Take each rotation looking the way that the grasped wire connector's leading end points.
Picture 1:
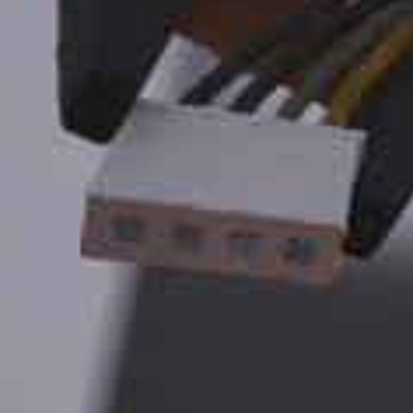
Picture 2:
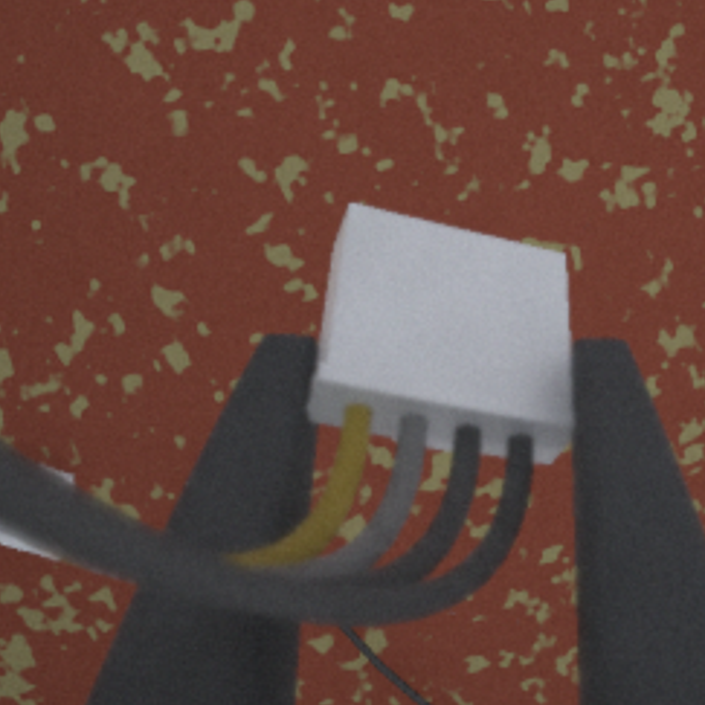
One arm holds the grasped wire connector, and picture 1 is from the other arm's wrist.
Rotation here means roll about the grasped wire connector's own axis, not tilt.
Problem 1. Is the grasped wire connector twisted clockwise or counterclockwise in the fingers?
clockwise
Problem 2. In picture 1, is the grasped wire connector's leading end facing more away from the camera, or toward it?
toward
